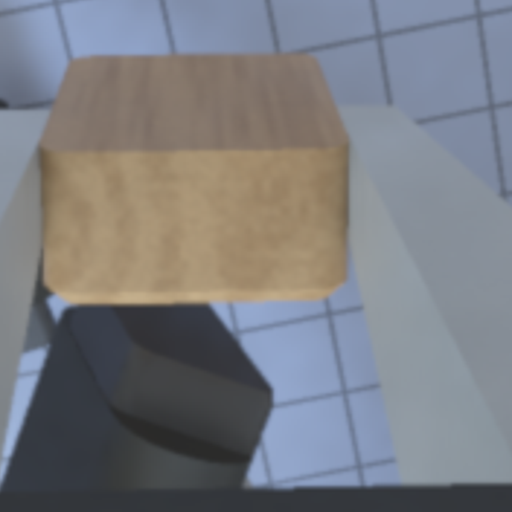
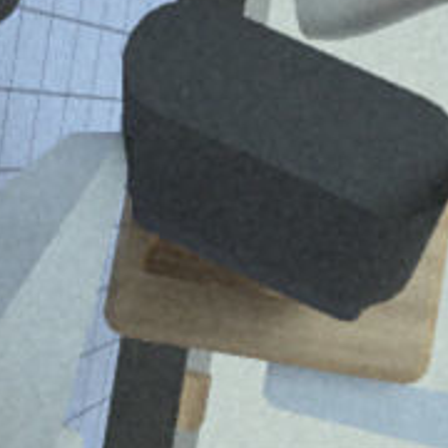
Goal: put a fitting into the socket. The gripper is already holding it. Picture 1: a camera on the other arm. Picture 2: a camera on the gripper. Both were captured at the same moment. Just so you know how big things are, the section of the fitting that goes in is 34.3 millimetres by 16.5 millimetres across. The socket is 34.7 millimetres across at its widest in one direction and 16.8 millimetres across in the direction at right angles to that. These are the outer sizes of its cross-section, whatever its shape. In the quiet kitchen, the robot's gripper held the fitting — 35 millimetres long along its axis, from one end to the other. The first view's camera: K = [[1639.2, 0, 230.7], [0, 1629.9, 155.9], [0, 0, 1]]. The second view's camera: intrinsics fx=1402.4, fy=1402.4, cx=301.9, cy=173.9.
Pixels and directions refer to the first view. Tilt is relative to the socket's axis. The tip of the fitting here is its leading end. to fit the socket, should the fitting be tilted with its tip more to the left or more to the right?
left
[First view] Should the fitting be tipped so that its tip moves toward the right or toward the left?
Its tip should move toward the left.
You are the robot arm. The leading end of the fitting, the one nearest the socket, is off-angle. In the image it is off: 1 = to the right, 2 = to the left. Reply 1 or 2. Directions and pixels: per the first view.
1
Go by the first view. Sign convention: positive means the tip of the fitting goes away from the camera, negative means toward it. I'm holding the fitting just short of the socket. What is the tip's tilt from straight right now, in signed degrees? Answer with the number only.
2
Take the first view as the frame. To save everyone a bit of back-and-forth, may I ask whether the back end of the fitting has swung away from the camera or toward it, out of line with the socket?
Toward
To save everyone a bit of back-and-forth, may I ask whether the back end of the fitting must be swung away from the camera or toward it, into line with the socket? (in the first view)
Away
